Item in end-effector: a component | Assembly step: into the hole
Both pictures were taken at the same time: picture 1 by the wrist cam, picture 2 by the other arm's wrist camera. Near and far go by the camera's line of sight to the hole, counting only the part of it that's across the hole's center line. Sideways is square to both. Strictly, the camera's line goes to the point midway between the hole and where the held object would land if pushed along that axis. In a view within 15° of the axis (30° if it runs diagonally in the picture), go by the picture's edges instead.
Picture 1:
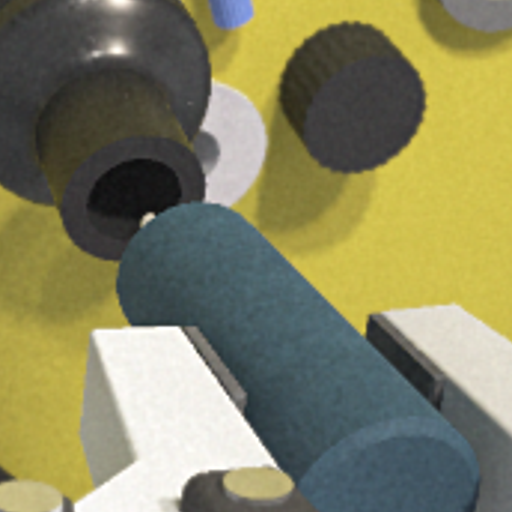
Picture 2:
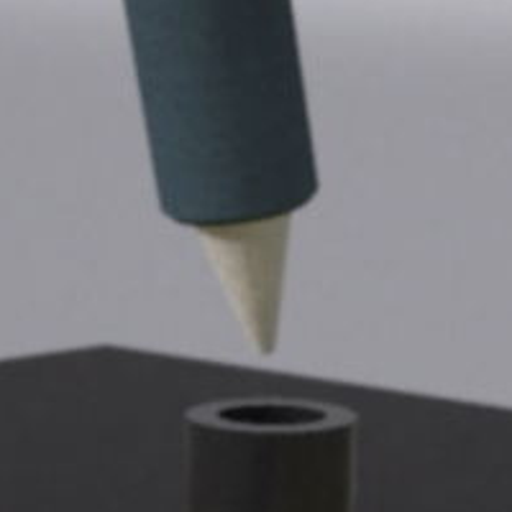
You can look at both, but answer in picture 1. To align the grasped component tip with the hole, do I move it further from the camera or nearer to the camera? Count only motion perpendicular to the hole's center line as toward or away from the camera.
further

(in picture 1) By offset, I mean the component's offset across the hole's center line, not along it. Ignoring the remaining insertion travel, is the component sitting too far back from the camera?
No.

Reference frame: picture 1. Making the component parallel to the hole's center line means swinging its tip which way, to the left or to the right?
right

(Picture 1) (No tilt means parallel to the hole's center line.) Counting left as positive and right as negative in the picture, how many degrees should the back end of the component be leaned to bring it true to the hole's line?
6°

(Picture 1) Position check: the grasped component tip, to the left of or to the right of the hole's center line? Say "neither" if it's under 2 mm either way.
neither

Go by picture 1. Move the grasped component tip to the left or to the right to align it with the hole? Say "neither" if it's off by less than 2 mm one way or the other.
neither

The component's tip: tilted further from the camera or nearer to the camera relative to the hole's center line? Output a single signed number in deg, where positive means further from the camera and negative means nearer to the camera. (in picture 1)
+13

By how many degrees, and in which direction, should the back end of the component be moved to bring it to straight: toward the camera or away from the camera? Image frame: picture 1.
13°, away from the camera
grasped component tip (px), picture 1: (149, 223)
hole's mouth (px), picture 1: (134, 200)
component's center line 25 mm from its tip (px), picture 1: (214, 303)
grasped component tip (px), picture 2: (265, 351)
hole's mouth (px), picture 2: (272, 414)
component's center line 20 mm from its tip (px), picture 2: (235, 166)
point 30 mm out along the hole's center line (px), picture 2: (280, 129)
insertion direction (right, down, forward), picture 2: [-0.05, 0.99, 0.12]
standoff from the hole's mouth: 6.9 mm
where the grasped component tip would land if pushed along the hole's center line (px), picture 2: (263, 416)
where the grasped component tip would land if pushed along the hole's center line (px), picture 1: (135, 191)

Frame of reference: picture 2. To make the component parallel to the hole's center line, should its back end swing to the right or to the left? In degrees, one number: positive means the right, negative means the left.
+10

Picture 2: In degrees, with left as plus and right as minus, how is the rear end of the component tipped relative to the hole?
+10°

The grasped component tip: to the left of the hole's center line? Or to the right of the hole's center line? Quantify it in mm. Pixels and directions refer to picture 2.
0.9 mm left

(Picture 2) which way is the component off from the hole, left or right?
left
